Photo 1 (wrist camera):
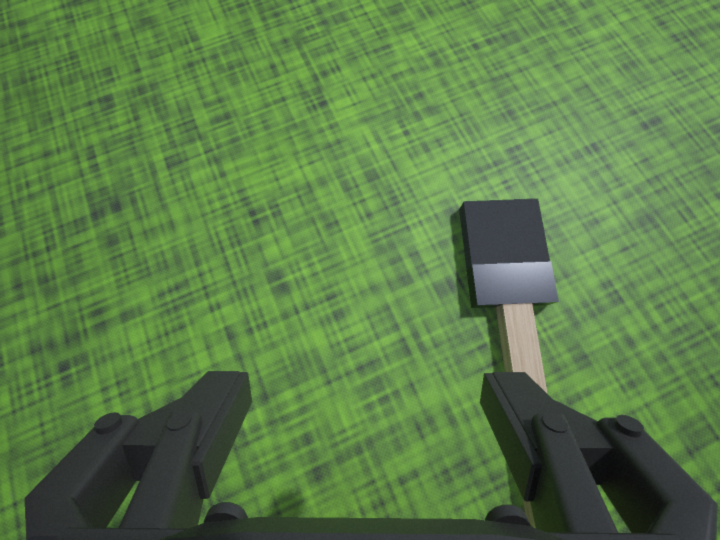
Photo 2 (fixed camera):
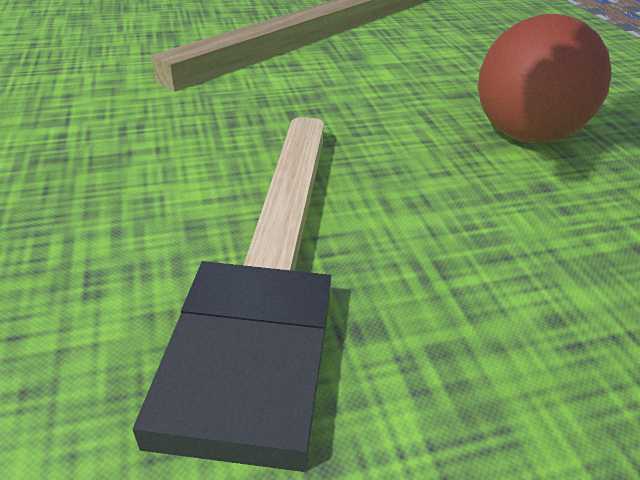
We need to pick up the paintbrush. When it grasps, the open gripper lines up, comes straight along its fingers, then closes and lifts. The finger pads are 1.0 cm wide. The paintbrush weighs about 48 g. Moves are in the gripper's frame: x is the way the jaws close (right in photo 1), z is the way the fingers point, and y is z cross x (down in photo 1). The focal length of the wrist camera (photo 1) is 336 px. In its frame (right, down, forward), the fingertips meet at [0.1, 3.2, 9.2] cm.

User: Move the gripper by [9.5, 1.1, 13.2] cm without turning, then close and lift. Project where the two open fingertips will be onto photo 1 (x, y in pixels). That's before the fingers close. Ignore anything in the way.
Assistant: [462, 265] and [560, 265]

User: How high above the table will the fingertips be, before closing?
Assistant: 0.9 cm

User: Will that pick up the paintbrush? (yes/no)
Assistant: yes

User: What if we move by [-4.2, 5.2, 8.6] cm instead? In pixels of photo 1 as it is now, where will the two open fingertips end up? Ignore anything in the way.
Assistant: [236, 361] and [347, 361]

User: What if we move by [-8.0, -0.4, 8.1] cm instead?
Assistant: [142, 271] and [268, 271]
